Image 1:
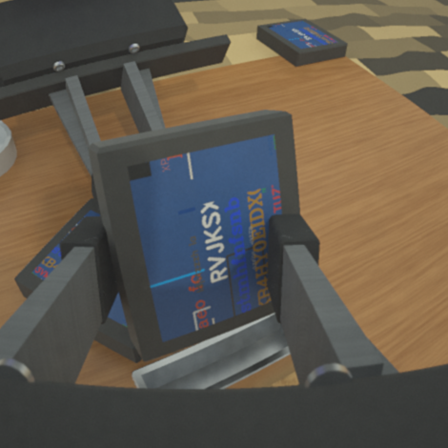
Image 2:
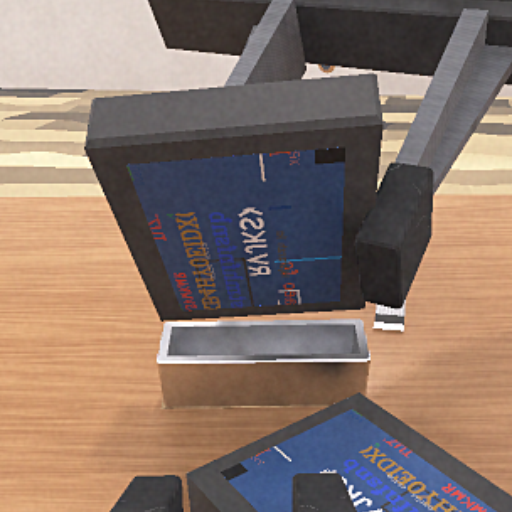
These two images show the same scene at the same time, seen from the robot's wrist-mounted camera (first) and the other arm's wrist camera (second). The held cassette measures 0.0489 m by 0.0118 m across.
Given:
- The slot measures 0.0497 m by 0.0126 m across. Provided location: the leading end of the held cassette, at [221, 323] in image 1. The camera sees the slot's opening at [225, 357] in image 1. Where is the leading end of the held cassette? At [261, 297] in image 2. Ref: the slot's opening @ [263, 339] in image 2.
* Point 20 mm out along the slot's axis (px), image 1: [224, 319]
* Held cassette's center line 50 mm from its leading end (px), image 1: [195, 145]
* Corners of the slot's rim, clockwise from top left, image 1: [140, 375], [282, 309], [305, 336], [158, 409]
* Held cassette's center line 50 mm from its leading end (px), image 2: [234, 130]
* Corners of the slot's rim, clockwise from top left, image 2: [171, 326], [354, 323], [360, 353], [166, 356]
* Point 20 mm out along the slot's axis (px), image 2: [262, 274]
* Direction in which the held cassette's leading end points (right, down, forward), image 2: [0.09, 0.43, 0.90]
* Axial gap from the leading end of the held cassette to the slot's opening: 0.0151 m
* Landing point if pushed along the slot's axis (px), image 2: [262, 345]
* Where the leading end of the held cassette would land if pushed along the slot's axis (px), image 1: [221, 351]
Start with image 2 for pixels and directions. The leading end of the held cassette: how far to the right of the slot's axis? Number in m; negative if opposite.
-0.0002
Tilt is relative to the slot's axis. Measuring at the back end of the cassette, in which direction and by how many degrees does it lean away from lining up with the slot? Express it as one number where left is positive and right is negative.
+5°
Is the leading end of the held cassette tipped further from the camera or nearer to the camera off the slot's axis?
Further
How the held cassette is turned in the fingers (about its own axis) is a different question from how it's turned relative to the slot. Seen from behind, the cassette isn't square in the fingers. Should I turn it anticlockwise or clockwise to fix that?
clockwise
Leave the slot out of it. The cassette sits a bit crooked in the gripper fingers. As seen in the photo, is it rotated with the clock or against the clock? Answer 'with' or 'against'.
against
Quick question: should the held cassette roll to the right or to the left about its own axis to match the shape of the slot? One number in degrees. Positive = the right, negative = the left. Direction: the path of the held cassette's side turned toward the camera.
+1
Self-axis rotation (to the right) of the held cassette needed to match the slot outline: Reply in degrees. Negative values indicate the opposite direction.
+1
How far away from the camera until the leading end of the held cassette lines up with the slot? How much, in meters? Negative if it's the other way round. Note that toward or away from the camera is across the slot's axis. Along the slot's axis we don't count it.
+0.0025
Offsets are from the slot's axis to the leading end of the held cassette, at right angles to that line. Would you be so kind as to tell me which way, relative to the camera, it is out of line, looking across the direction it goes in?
Toward the camera
